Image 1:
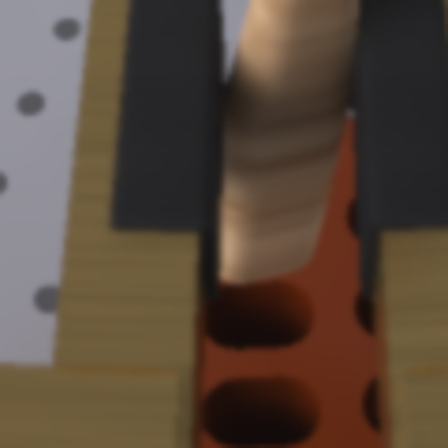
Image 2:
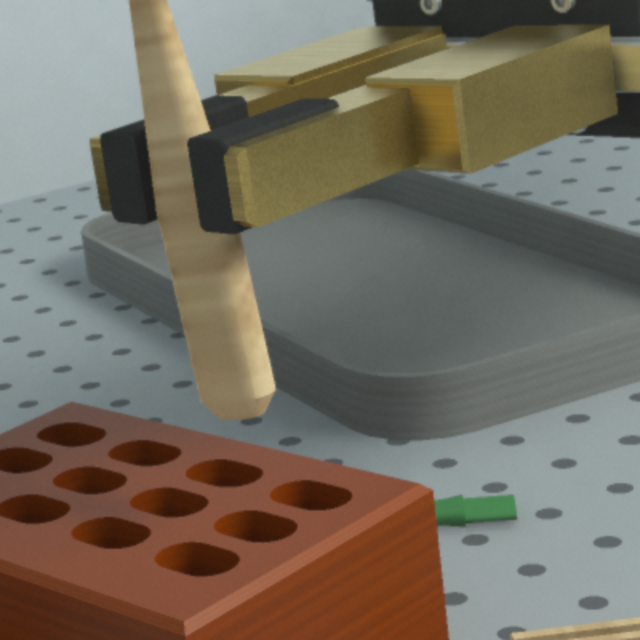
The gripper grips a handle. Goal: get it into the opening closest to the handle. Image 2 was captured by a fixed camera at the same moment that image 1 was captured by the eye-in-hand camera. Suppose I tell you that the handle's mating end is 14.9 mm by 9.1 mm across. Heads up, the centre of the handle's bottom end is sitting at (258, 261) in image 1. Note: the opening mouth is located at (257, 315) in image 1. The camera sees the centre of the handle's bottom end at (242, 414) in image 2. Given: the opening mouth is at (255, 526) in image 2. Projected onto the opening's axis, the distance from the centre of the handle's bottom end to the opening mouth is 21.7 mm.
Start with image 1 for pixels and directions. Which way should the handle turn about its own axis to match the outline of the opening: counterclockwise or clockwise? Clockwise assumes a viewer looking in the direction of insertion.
Clockwise

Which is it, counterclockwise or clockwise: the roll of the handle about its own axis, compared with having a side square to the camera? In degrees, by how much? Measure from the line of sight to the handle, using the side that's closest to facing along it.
Counterclockwise, 28°

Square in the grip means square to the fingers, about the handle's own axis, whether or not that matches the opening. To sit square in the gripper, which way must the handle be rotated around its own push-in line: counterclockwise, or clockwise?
It must be rotated clockwise, by 19 degrees.

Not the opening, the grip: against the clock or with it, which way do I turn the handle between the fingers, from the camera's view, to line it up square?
with

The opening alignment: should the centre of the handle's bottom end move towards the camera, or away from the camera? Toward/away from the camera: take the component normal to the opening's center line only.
Away

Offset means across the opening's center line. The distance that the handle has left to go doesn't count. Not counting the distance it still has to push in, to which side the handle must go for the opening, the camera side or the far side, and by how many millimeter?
To the far side, 1.9 mm.
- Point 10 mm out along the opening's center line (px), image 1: (253, 286)
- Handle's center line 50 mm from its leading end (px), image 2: (182, 154)
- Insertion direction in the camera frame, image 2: [0.15, 0.95, 0.27]
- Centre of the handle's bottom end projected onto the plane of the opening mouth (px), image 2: (256, 521)
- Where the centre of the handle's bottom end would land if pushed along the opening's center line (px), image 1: (266, 325)
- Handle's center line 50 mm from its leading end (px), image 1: (296, 49)
